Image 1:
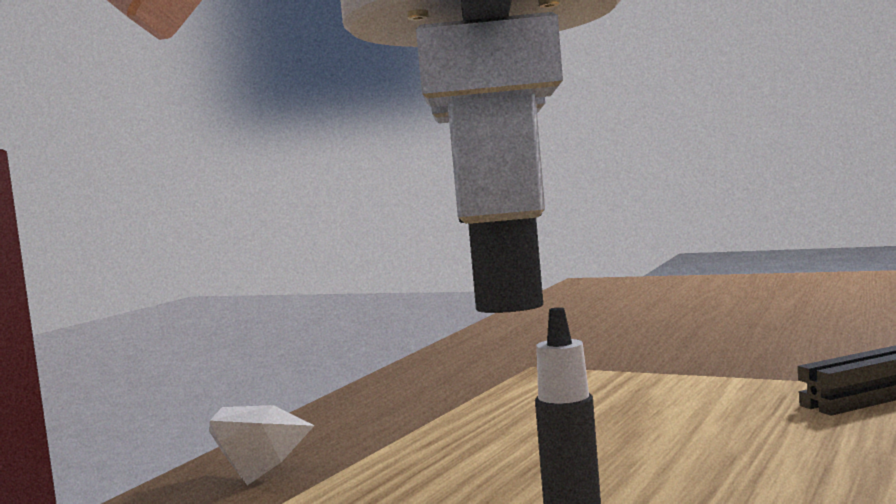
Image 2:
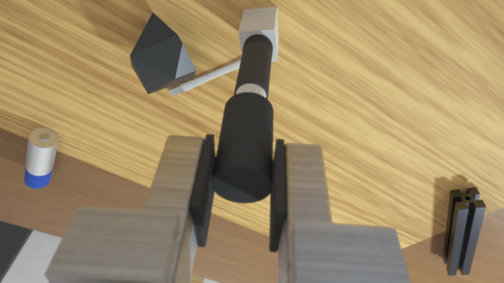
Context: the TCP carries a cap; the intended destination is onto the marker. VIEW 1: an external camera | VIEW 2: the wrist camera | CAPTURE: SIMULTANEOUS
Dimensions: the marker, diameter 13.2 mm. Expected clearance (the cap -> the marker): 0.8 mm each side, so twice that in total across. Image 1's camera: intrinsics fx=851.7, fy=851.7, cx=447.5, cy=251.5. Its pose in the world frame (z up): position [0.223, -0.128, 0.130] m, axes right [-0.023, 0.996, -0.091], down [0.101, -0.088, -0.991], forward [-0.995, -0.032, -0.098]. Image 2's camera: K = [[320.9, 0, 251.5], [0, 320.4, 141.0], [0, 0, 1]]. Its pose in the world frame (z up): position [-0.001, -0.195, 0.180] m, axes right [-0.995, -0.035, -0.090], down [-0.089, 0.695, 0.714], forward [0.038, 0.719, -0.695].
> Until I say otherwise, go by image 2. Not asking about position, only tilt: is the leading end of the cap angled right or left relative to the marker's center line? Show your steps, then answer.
Leading end at (248, 111)
30 mm back along its center line: (242, 178)
If it were straight, that would be at (238, 178)
The difference has a component of 3.7 px right
At about 3.44 px/mm, that's 3.7 / 3.44 = 1.1 mm
Its back end leans asin(1.1 / 30) = 2° that way, so its leading end points left
Final answer: left

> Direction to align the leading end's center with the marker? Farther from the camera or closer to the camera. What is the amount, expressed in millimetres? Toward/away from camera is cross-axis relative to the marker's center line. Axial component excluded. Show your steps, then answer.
Image 2: leading end at (248, 111), marker at (245, 132)
Image 1: leading end at (509, 307), marker at (556, 308)
Let g be the gap along the axis, d the offset away from image 2's camera, and s the offset to the right in image 2
s ≈ 0.1 mm
In image 2 it looks -7.7 mm out along the axis: 0.7 g + 0.71 d = -7.7
In image 1 it looks -12.0 mm across the axis (right is positive): 1.0 d = -12.0
Solving: g = 1.2 mm, d = -12.0 mm
Final answer: farther, 12.0 mm
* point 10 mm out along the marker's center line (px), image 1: (553, 270)
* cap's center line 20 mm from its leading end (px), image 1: (503, 230)
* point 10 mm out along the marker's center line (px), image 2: (242, 151)
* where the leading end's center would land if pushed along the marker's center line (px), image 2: (249, 109)
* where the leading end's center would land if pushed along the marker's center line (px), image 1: (510, 312)
